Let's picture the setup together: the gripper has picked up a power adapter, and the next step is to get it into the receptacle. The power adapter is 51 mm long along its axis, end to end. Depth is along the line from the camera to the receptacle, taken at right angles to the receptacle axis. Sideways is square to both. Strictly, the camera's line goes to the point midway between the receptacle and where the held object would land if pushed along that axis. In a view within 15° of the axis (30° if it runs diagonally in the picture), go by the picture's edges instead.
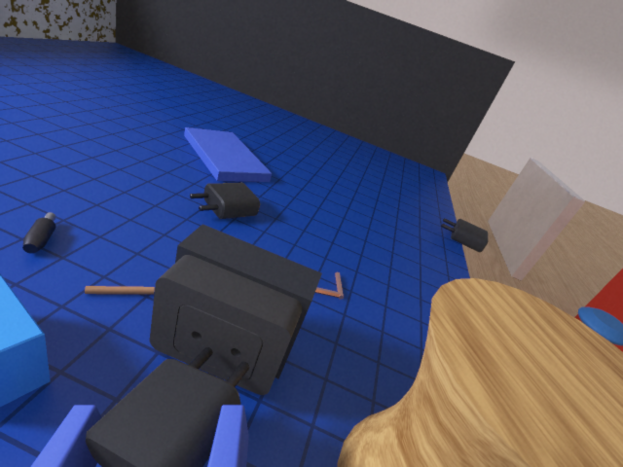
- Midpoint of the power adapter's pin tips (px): (227, 357)
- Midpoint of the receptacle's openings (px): (216, 344)
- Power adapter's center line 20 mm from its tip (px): (195, 393)
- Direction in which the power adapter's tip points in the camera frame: [0.42, -0.40, 0.82]
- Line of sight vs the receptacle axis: 52°
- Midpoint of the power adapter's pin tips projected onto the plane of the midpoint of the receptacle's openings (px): (231, 350)

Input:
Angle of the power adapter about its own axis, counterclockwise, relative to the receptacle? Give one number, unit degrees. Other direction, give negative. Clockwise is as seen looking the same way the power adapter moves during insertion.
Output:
18

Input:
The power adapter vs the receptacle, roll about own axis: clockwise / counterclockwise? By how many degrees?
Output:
18° counterclockwise

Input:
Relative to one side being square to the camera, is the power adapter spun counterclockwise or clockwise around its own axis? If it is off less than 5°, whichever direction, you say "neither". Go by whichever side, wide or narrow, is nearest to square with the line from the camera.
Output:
Counterclockwise

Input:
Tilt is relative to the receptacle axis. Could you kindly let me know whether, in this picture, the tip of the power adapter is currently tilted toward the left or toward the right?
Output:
The tip is tilted toward the right.

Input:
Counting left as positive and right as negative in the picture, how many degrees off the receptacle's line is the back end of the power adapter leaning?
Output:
10°
